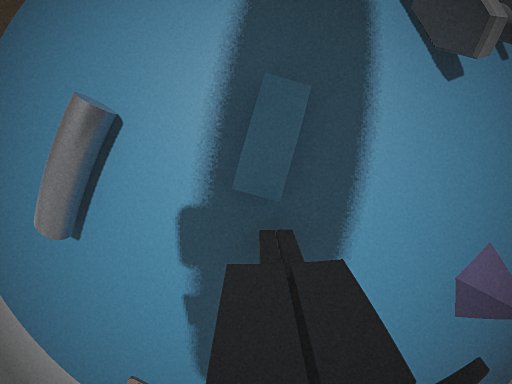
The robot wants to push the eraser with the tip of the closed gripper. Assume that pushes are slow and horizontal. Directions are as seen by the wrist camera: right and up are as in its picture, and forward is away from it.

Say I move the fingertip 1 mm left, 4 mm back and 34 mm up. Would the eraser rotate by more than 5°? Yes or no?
No
